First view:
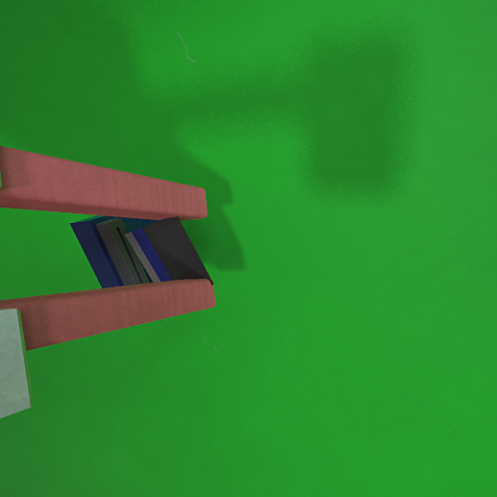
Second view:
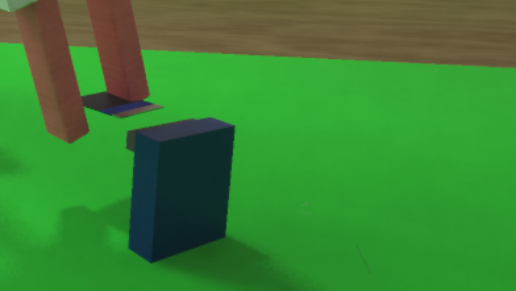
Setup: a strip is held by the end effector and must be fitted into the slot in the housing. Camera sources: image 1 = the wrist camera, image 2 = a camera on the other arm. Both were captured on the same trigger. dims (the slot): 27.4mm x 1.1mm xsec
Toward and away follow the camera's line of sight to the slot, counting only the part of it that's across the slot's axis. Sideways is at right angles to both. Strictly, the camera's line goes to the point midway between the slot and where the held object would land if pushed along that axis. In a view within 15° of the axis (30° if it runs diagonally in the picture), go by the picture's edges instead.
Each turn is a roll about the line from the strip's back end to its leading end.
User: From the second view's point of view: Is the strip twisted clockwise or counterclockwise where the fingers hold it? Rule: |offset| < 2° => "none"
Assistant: Clockwise
